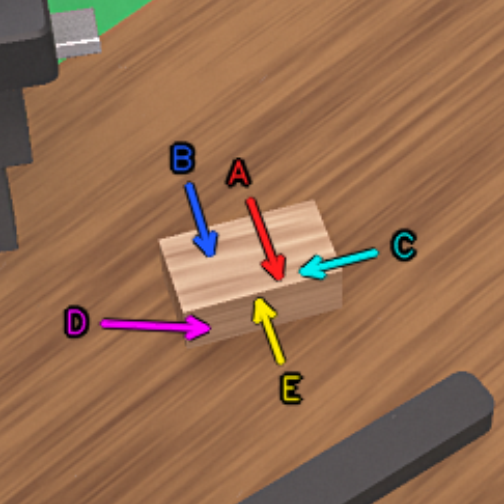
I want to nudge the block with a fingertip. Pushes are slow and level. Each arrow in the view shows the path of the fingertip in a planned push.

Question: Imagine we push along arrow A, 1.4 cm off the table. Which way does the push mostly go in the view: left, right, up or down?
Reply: down

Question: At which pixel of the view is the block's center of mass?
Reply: (250, 274)

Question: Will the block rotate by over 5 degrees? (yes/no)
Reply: yes
